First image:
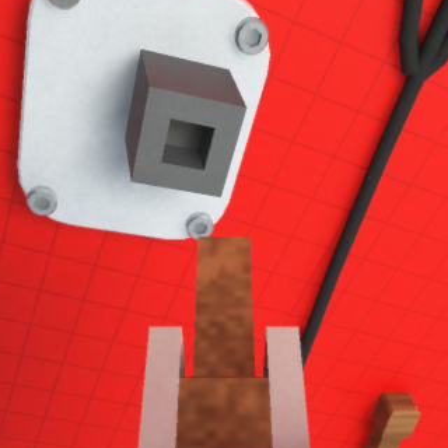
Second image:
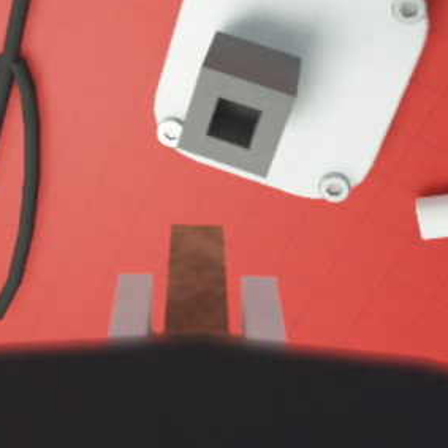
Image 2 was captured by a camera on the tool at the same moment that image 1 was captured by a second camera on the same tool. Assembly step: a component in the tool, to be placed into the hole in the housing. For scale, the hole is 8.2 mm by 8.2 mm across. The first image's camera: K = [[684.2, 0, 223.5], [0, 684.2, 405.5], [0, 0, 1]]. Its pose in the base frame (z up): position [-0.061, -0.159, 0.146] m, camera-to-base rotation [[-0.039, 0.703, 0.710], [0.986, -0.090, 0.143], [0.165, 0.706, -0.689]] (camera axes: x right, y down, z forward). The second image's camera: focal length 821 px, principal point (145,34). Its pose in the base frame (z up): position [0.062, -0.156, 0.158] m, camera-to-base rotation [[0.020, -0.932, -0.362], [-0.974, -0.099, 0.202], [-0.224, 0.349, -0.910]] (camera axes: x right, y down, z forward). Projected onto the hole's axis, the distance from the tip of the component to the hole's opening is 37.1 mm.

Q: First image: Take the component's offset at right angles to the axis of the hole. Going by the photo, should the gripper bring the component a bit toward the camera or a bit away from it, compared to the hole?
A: A bit away from the camera, 1 mm.
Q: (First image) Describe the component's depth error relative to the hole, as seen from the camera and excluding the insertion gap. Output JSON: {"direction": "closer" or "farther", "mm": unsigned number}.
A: {"direction": "closer", "mm": 1}
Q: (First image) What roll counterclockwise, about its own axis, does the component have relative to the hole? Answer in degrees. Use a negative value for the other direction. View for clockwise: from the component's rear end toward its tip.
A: 16
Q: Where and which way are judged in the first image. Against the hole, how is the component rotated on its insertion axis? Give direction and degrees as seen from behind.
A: Anticlockwise 16°
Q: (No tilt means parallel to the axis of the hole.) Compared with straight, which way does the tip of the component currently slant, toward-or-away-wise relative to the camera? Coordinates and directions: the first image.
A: Toward the camera
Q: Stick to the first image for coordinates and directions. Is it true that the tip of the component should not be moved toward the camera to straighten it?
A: Yes
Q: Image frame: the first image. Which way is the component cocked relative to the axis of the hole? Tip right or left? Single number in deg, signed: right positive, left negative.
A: 11
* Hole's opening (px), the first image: (187,145)
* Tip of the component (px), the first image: (224,255)
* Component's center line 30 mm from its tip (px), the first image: (224,423)
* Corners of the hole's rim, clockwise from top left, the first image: (170,119), (214,128), (203,170), (161,162)
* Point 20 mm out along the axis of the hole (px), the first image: (203,200)
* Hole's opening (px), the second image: (234,123)
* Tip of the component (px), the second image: (196,246)
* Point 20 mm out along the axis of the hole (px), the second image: (218,180)
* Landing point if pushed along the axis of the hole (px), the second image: (231,127)
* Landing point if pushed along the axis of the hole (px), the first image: (190,141)
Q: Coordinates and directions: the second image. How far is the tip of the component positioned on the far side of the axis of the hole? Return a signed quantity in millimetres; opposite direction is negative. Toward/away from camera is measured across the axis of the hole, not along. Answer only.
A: 1
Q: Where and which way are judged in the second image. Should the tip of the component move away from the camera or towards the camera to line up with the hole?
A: Towards
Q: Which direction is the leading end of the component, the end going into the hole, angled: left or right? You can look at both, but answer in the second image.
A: left
